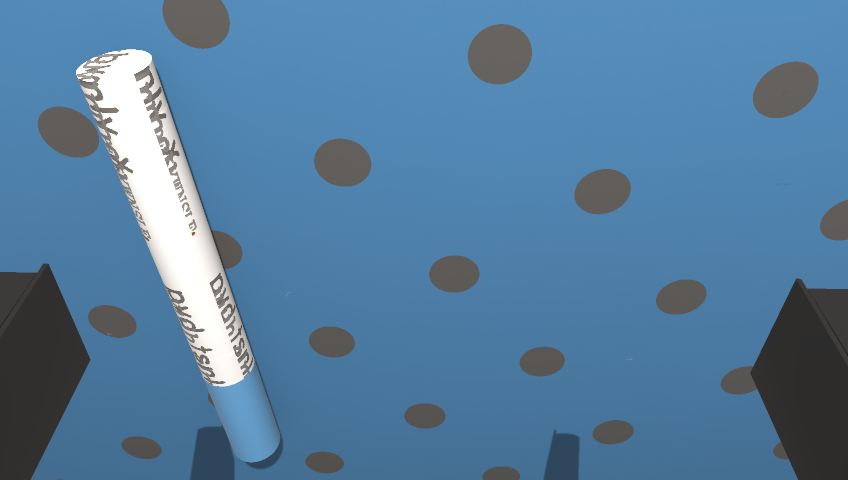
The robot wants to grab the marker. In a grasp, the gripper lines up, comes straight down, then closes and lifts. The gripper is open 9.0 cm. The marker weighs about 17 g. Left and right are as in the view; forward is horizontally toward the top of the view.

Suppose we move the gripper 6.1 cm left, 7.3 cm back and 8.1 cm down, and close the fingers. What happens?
It's held firmly, and lifts cleanly.

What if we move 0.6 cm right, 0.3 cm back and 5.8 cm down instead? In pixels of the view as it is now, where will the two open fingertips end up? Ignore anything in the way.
(228, 111) and (687, 120)

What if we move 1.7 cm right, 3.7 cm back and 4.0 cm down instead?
(289, 302) and (725, 311)

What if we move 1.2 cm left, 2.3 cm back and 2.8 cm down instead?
(111, 292) and (606, 302)

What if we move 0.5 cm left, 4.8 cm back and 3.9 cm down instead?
(194, 341) and (611, 350)

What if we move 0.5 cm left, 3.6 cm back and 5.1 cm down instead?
(197, 259) and (609, 267)
